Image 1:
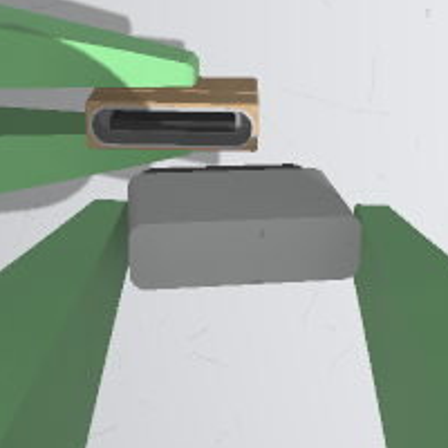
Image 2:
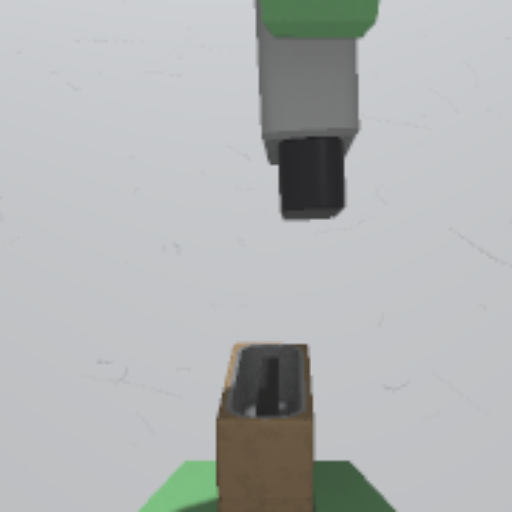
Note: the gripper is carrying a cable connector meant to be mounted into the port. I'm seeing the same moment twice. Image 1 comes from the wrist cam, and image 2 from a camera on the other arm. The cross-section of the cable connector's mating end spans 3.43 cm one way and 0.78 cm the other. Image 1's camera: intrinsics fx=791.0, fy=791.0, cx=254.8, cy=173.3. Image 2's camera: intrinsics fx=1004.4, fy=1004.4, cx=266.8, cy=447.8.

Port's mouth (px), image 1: [172, 127]
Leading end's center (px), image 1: [223, 184]
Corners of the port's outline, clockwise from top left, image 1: [91, 107], [251, 111], [250, 146], [93, 143]
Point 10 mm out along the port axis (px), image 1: [167, 142]
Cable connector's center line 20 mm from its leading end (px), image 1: [236, 221]
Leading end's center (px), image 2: [310, 215]
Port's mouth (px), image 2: [268, 376]
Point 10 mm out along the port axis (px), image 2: [268, 298]
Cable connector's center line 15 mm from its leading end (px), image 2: [306, 95]
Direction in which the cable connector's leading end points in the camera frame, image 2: [0.05, 0.98, 0.19]
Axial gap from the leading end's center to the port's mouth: 18.8 mm
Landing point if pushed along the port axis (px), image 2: [308, 354]
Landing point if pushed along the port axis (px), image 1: [225, 151]

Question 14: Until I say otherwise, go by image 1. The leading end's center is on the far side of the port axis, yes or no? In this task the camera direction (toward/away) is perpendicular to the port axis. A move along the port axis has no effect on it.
Yes

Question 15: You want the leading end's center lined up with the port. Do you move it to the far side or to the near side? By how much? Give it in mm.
3.4 mm to the near side

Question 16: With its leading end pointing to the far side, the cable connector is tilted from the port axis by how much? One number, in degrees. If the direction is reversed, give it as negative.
4.5

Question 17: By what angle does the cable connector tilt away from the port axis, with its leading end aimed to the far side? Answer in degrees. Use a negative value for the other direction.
4.5

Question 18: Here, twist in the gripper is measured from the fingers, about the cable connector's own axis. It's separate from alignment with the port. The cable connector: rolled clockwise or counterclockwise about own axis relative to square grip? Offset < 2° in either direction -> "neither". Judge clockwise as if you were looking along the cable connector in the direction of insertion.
neither
